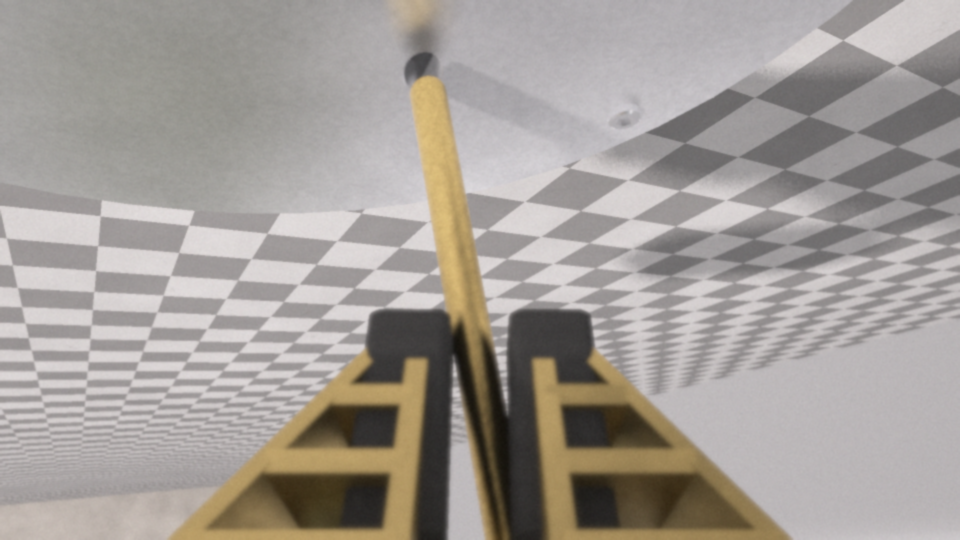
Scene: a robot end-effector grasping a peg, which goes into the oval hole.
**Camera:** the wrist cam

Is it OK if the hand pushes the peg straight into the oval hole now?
No. Swing the peg's rear end 4° left, pivoting on its tip. Roll it 9° clockwise, as seen from its rear end. Move the peg 1.1 mm farther from the camera. Then push it straight in.
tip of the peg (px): (428, 95)
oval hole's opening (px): (422, 74)
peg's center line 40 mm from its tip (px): (489, 438)
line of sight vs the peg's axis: 57°
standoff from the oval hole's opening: 3.8 mm
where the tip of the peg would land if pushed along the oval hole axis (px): (425, 68)
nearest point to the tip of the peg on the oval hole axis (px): (425, 100)
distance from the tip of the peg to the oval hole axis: 1.2 mm
